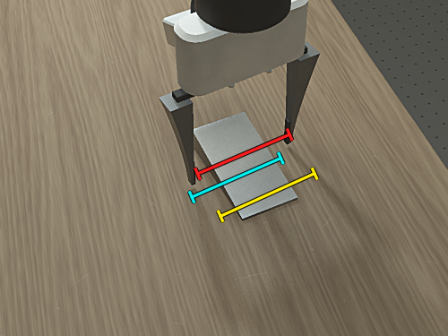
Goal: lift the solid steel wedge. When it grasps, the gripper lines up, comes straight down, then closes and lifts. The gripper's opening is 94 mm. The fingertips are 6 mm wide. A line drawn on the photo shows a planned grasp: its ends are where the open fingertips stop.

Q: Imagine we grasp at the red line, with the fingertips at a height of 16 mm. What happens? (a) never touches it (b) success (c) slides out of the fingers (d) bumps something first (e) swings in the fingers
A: a
